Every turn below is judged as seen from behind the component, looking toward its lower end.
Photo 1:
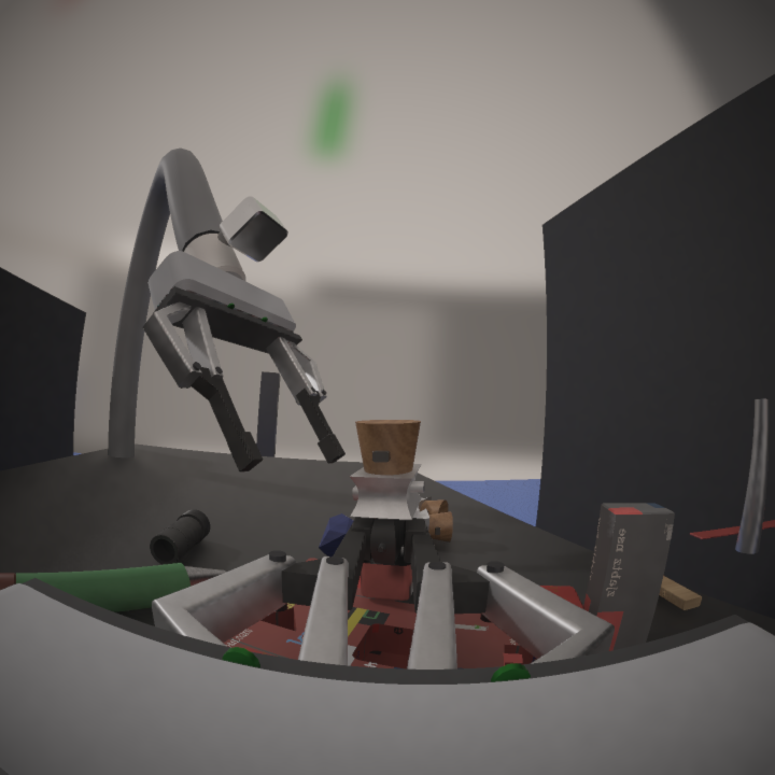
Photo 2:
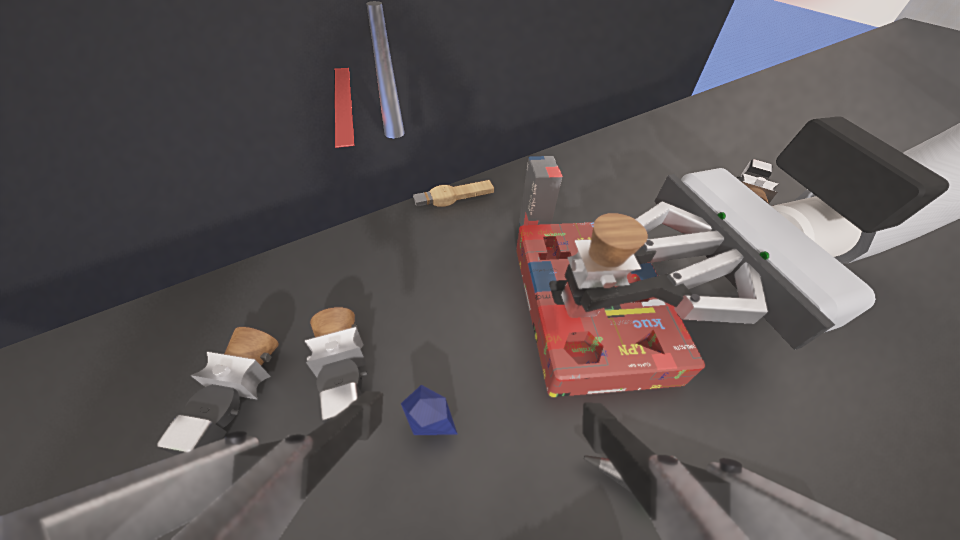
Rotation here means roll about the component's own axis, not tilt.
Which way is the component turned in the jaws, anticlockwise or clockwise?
Clockwise
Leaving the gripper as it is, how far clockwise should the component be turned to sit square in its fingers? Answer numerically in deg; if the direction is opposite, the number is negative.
-10
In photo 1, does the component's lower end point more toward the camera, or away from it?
Away
